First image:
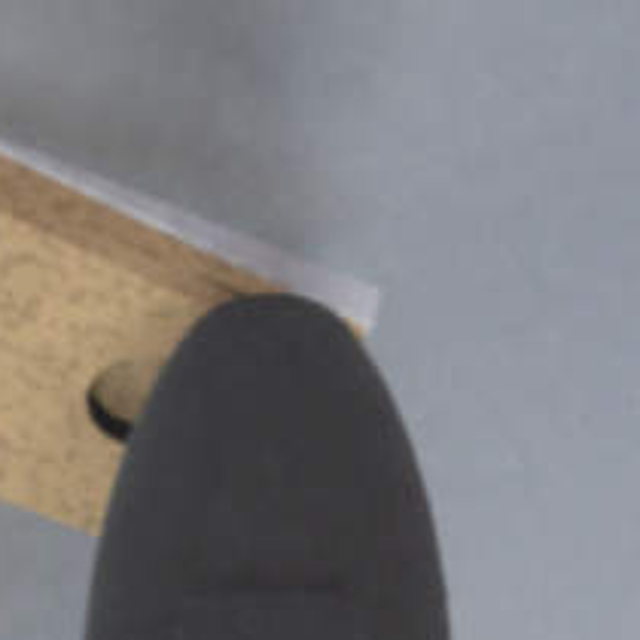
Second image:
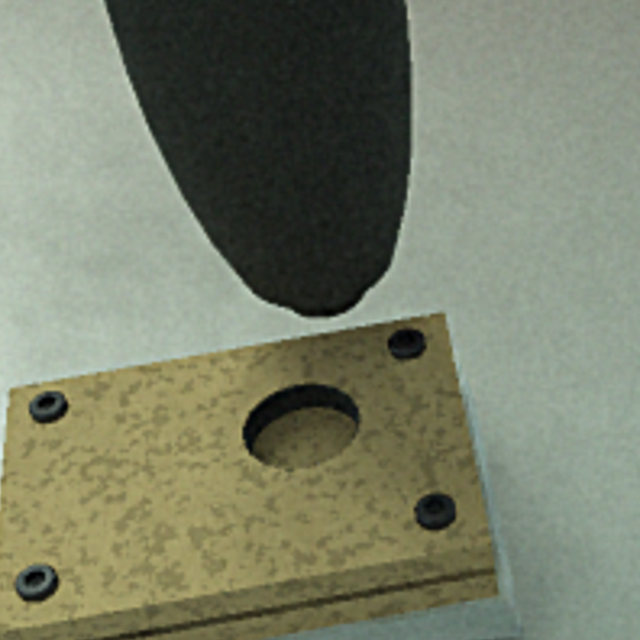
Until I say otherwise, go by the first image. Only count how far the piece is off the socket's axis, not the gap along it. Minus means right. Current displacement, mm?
-13.0 mm
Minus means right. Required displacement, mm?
13.0 mm
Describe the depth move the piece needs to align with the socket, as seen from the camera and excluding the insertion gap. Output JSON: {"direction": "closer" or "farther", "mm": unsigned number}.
{"direction": "farther", "mm": 14.8}
